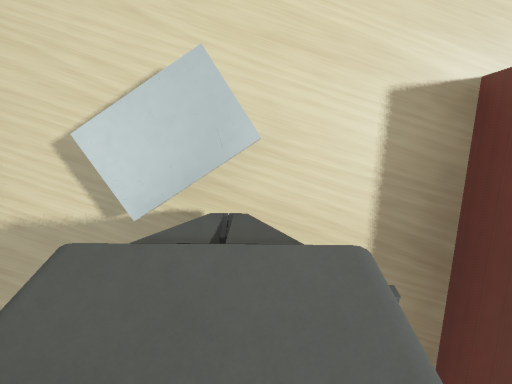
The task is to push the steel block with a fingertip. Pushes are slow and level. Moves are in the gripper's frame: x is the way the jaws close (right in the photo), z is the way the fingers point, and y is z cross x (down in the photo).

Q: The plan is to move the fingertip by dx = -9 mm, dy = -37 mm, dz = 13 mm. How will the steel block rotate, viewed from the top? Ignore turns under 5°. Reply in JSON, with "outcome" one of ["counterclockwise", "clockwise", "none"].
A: {"outcome": "counterclockwise"}

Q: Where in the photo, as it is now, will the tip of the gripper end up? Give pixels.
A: [210, 139]

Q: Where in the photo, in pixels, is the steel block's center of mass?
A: [174, 137]

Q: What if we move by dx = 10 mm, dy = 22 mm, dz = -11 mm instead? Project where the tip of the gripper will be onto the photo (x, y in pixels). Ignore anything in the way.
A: [250, 275]

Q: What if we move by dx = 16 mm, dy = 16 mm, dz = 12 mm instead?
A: [260, 236]
